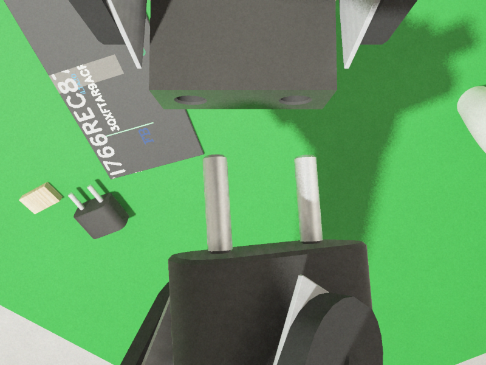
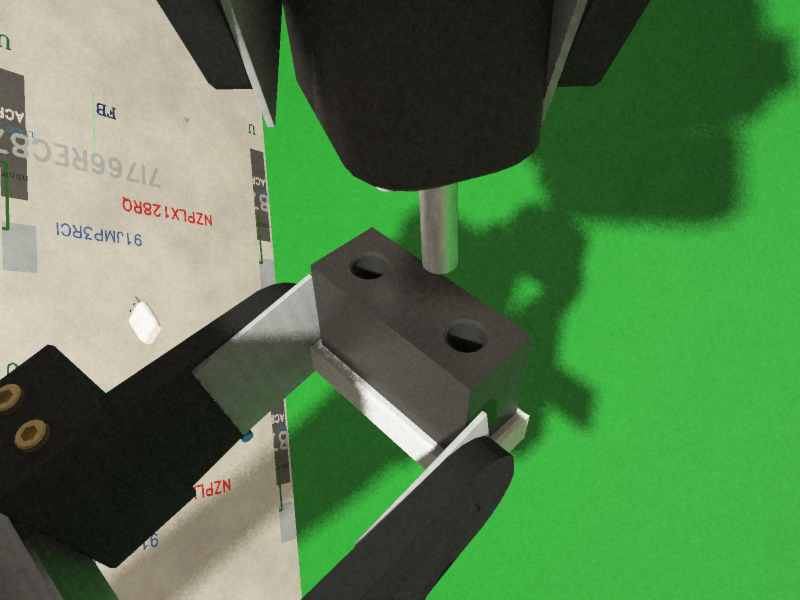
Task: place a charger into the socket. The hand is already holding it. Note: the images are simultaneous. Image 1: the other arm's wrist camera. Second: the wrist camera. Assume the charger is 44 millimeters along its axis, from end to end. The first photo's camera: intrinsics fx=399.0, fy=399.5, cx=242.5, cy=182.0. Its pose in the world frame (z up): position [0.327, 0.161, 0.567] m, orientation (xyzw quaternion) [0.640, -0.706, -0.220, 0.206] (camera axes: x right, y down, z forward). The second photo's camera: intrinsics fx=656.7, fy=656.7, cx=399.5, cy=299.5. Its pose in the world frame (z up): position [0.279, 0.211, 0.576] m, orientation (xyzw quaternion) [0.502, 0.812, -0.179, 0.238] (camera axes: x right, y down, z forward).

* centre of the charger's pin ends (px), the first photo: [262, 155]
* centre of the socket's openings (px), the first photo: [243, 100]
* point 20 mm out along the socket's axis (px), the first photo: [243, 210]
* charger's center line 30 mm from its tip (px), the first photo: [273, 319]
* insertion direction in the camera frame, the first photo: [0.00, -1.00, 0.08]
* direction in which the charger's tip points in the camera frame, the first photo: [-0.07, -0.99, 0.08]
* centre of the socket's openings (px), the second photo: [415, 298]
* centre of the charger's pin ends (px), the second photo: [413, 222]
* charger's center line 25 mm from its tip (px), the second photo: [402, 36]
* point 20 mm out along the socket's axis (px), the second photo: [416, 180]
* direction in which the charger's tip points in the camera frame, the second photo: [0.06, 0.72, 0.69]
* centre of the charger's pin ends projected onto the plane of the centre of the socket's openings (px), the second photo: [412, 274]
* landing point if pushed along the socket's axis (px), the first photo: [261, 104]
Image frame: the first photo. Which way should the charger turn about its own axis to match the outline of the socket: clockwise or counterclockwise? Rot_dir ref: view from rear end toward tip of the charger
counterclockwise
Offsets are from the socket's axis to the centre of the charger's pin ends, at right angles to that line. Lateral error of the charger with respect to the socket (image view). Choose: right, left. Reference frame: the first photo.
Right
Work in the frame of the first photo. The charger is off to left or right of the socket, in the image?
Right
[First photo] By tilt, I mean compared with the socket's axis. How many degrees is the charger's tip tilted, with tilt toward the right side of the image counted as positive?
-4°
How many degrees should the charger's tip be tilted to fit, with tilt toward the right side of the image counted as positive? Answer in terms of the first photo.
4°
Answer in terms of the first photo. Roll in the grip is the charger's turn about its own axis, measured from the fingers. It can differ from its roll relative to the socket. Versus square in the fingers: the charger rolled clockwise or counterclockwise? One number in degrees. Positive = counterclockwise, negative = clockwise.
20
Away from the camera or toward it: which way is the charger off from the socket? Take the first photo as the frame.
away
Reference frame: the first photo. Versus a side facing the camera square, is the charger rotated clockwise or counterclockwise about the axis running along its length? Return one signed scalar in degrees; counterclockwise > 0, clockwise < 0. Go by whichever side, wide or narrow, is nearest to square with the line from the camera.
-28
